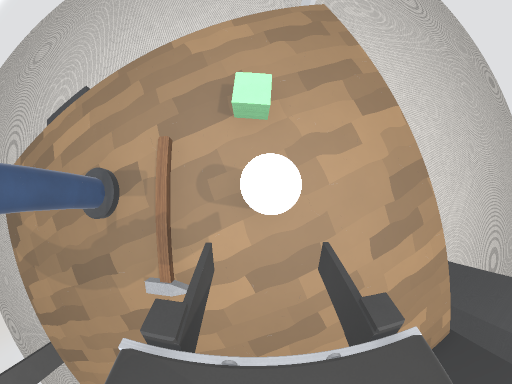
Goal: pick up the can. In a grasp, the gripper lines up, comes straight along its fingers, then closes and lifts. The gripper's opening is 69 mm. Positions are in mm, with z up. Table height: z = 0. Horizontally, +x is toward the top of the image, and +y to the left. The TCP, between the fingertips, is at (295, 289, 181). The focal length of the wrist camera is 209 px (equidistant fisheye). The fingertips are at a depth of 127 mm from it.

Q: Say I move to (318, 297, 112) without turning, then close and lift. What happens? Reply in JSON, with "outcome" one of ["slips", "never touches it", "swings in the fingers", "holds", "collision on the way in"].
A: {"outcome": "slips"}
